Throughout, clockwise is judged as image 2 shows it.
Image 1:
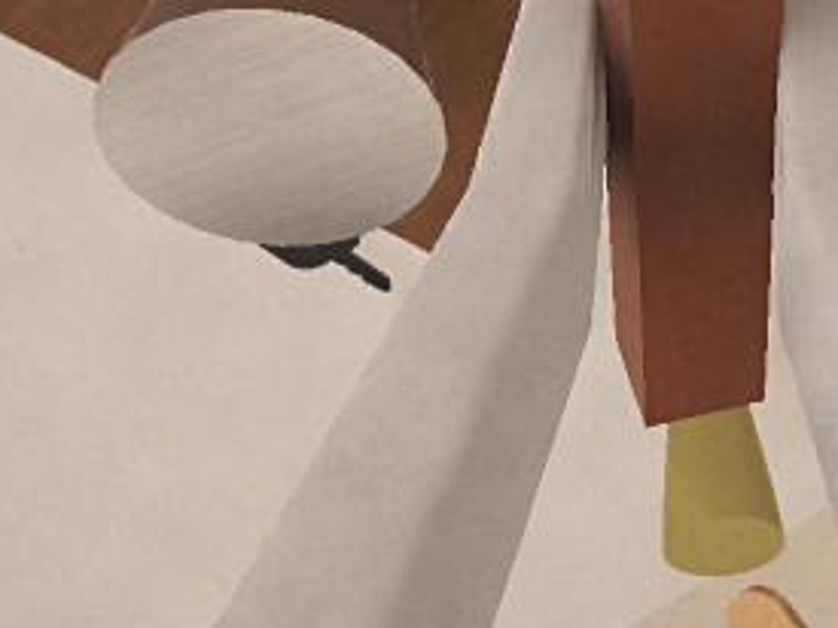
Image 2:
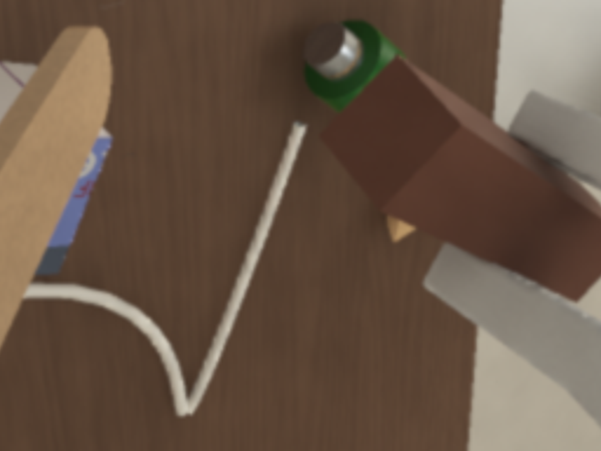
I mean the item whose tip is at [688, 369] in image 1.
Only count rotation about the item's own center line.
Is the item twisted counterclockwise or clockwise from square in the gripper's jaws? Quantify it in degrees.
17 degrees clockwise
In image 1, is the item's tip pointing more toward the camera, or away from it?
Away
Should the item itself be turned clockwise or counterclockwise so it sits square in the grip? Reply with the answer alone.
Counterclockwise
